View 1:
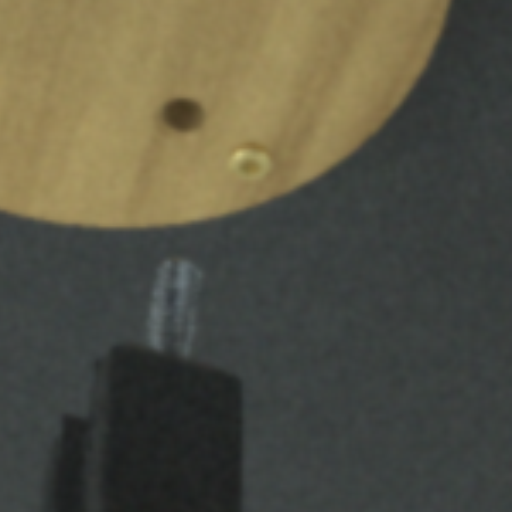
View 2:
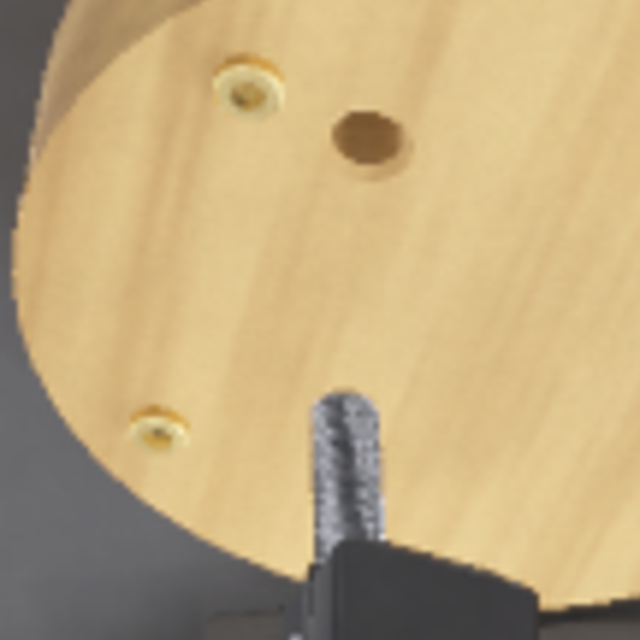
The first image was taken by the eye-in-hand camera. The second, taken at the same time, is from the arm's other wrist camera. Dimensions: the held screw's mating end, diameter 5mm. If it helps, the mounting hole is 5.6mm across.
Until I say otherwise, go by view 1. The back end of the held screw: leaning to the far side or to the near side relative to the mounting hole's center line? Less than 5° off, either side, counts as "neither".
neither
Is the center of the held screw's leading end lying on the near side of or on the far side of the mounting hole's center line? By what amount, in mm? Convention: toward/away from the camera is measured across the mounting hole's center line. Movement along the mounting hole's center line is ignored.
near side, 1 mm
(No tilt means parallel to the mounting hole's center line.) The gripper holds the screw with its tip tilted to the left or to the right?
The tip is tilted to the right.
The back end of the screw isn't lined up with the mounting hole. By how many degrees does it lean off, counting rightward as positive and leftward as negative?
-5°
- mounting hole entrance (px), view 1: (183, 120)
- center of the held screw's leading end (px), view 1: (179, 272)
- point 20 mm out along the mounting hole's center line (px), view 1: (177, 238)
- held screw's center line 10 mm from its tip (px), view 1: (168, 341)
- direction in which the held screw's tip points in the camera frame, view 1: [0.09, -0.83, 0.55]
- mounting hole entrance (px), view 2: (366, 146)
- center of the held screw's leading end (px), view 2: (344, 411)
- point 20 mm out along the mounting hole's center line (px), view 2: (355, 333)
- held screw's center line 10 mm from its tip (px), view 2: (349, 519)
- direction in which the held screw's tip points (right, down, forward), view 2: [-0.08, -0.83, 0.55]
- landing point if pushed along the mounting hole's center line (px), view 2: (360, 158)
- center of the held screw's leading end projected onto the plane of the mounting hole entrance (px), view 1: (187, 112)
